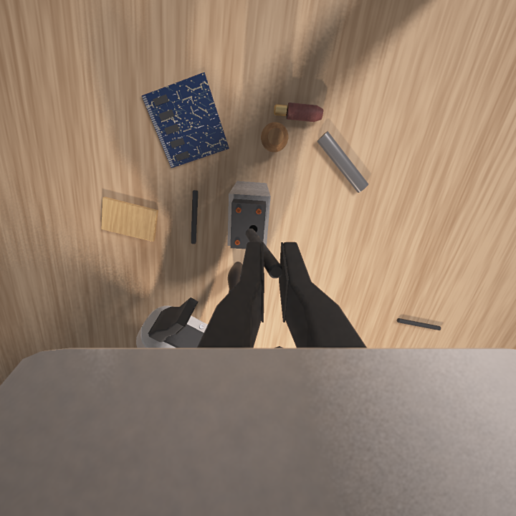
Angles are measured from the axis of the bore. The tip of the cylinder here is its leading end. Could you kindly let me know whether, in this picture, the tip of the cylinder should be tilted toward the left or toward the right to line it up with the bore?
The tip should be tilted toward the right.
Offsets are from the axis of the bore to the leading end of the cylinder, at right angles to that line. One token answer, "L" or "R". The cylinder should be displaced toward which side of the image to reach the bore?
R
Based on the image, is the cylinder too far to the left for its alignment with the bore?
Yes
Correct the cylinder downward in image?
Yes
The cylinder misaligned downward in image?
No
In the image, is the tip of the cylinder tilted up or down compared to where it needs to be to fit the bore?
down
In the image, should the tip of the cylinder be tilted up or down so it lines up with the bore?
up
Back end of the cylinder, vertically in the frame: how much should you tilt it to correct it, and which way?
2.3°, down
